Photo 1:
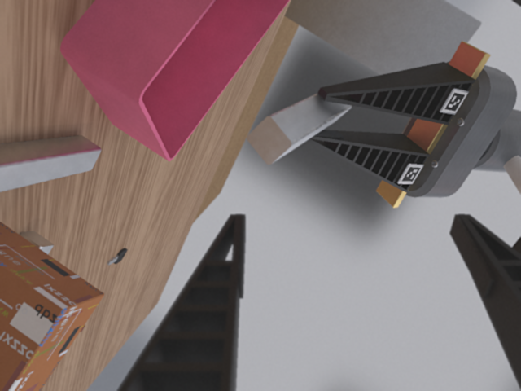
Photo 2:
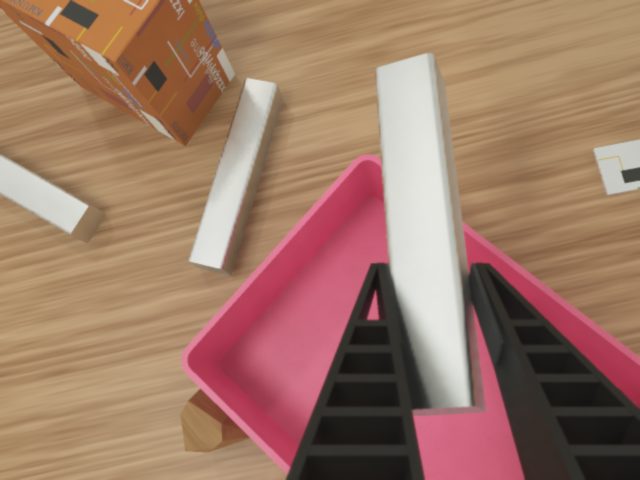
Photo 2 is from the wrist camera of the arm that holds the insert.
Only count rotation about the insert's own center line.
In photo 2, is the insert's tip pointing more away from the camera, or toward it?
Away
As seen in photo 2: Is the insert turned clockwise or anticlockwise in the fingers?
Anticlockwise
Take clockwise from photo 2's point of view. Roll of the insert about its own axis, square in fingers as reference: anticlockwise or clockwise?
Anticlockwise
